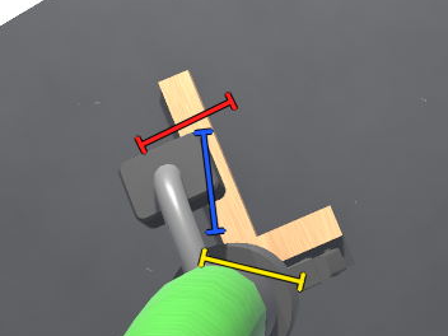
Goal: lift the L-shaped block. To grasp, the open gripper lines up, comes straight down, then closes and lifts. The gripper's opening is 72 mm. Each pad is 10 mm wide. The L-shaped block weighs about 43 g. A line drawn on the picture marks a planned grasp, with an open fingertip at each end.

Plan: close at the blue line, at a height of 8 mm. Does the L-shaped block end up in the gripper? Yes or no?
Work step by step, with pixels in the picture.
Open fingertips: [203, 132] and [215, 231]
Way in: a finger hits the L-shaped block at [207, 118].
Answer: No
